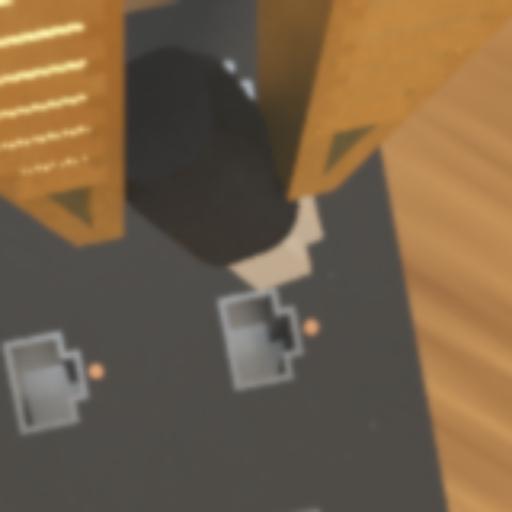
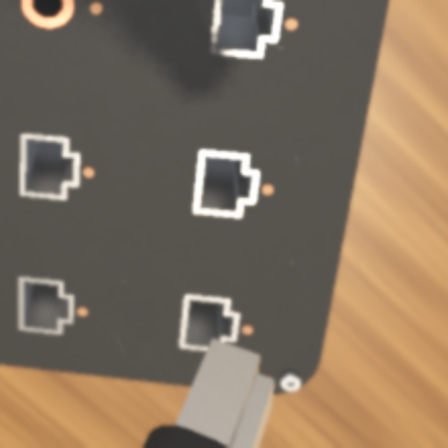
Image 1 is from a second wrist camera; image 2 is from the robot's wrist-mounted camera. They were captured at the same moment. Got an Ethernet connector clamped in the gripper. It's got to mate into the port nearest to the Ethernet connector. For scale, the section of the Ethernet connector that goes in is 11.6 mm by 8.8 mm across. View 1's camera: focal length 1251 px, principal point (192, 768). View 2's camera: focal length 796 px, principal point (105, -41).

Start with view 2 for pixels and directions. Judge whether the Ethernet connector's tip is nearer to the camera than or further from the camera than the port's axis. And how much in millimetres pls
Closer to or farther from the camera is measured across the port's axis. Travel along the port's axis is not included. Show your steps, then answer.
View 2: leading end at (233, 377), port at (221, 184)
View 1: leading end at (274, 234), port at (255, 339)
Let g be the gap along the axis, d the offset away from view 2's camera, and s the offset to the right in view 2
s ≈ 0.0 mm
In view 2 it looks 25.7 mm out along the axis: 0.59 g + 0.8 d = 25.7
In view 1 it looks 12.0 mm out along the axis: 0.27 g - 0.83 d + 0.49 s = 12.0
Solving: g = 43.8 mm, d = -0.2 mm
=> 0.2 mm nearer
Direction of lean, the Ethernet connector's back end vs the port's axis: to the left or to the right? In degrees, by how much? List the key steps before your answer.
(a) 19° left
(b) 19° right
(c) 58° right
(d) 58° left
Leading end at (233, 377)
10 mm back along its center line: (211, 437)
If it were straight, that would be at (238, 444)
The difference has a component of 26.6 px to the left
At about 7.95 px/mm, that's 26.6 / 7.95 = 3.3 mm
Its back end leans asin(3.3 / 10) = 19° that way, so its leading end points to the right
=> a
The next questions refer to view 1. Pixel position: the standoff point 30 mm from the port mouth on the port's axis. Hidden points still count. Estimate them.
(267, 273)
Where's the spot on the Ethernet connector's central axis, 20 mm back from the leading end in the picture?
(223, 183)
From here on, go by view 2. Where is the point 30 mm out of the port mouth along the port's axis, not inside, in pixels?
(228, 304)
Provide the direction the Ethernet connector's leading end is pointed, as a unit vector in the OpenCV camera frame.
[0.42, -0.32, 0.85]
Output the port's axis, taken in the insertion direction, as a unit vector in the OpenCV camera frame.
[0.09, -0.35, 0.93]
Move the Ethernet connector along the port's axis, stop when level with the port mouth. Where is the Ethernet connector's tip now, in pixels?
(221, 183)
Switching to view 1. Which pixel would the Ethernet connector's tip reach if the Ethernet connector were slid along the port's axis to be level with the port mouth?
(255, 338)
